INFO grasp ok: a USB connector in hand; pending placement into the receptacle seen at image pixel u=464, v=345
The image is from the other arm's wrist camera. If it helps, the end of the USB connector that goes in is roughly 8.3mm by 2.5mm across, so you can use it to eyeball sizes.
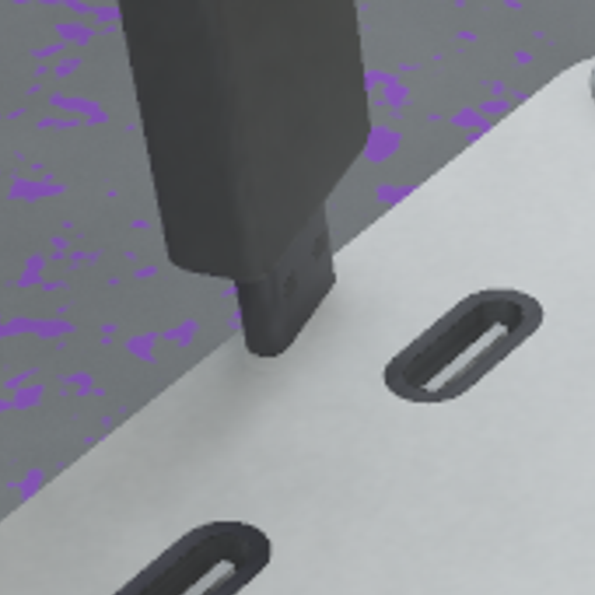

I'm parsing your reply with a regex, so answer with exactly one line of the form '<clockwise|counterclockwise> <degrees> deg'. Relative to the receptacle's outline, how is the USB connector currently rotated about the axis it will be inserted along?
counterclockwise 15 deg

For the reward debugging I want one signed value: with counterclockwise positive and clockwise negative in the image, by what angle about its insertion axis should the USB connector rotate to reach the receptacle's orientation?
-15°

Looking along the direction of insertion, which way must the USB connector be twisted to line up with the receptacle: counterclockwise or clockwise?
clockwise

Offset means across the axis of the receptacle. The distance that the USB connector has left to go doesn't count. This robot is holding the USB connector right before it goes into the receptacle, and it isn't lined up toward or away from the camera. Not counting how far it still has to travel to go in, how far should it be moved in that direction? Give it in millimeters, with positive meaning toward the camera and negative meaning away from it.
+4.2 mm

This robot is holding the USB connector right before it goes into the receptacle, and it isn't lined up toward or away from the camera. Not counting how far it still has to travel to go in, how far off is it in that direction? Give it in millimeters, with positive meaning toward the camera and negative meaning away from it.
-4.2 mm

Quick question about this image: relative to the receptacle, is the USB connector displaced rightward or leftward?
It's displaced leftward.
